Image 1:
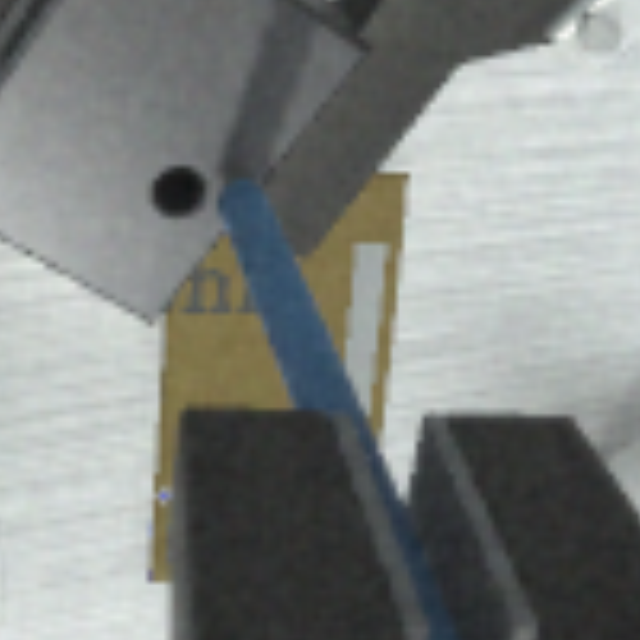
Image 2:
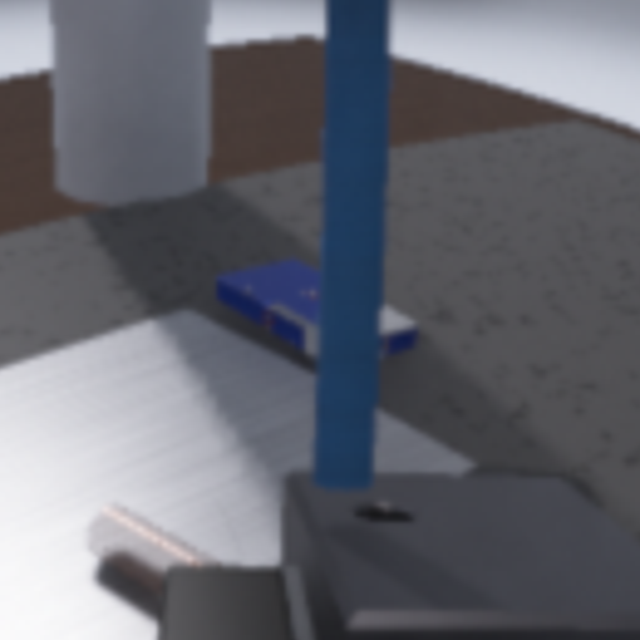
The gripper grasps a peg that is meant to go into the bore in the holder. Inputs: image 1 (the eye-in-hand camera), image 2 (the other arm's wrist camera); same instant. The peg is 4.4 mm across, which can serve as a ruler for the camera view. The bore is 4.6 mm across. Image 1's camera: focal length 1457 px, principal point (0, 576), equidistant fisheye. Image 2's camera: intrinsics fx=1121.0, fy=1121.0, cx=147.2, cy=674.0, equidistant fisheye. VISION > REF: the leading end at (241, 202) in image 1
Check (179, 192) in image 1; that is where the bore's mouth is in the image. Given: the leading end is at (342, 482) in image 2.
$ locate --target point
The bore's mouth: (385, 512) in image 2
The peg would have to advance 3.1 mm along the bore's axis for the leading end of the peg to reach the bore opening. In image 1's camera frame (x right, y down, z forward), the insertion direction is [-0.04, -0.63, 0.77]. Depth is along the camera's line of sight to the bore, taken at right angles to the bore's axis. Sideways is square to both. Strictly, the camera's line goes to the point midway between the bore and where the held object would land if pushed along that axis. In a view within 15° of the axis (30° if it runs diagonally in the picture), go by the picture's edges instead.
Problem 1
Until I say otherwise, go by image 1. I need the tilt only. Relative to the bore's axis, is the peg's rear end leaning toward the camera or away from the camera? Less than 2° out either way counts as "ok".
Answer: ok

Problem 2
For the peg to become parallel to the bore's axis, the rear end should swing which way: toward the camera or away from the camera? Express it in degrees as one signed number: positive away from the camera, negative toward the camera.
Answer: 0

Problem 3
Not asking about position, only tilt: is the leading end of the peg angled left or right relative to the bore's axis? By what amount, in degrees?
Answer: 0°

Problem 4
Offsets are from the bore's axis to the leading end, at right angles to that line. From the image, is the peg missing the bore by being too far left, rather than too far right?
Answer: No
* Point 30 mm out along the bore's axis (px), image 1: (238, 365)
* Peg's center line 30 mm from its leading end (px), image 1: (317, 382)
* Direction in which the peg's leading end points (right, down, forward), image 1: [-0.04, -0.63, 0.77]
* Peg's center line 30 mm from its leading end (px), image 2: (357, 59)
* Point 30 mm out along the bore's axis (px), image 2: (404, 110)
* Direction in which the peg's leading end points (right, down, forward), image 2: [0.00, 0.90, 0.43]
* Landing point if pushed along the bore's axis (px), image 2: (339, 524)
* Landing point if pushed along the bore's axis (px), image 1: (235, 188)
